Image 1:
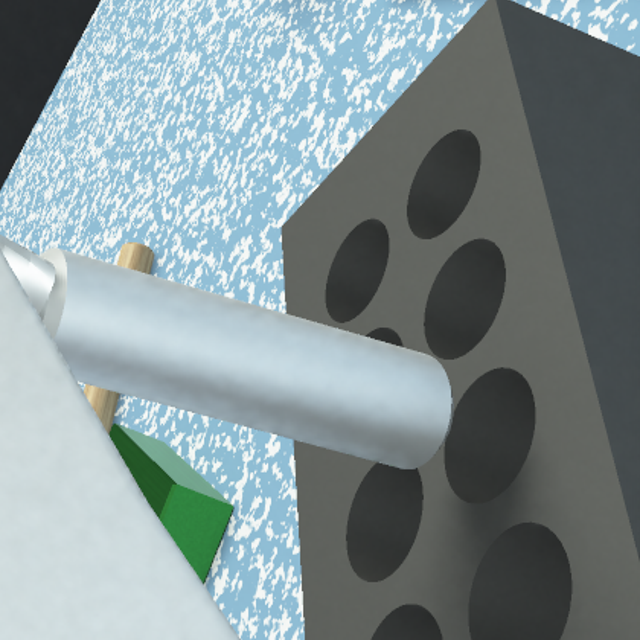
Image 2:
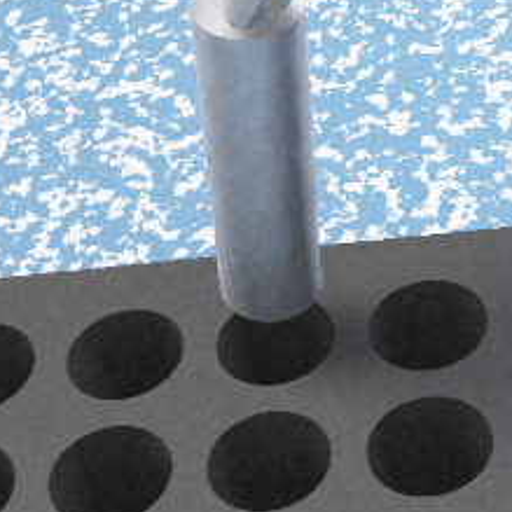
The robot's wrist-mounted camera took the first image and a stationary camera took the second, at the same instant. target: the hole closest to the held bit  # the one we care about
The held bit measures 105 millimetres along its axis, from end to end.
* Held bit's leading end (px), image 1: (423, 413)
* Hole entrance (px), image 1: (488, 434)
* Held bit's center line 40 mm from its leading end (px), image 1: (92, 321)
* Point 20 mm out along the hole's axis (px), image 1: (327, 370)
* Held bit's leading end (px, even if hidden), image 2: (271, 290)
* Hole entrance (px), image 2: (275, 339)
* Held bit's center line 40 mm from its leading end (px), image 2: (250, 44)
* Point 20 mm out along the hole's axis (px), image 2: (244, 230)
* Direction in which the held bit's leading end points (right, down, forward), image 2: [-0.01, 0.67, 0.75]
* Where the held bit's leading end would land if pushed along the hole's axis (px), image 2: (284, 336)
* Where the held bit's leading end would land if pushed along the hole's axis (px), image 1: (492, 441)
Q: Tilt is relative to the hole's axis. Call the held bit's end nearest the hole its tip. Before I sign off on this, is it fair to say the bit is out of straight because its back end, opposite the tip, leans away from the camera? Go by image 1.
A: No
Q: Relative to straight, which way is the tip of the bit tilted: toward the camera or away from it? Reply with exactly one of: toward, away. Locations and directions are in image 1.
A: away
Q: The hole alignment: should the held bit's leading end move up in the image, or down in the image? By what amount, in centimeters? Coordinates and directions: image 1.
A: Up, 0.1 cm
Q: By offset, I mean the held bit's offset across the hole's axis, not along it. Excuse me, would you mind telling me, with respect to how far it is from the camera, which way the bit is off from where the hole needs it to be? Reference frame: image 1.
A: Too near the camera
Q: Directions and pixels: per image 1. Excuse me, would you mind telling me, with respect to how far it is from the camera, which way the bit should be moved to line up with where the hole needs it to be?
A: Farther from the camera
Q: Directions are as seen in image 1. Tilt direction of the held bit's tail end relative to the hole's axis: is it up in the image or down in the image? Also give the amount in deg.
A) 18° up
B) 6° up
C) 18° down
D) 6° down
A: D
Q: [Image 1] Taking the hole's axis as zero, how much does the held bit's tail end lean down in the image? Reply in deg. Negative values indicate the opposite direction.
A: 6
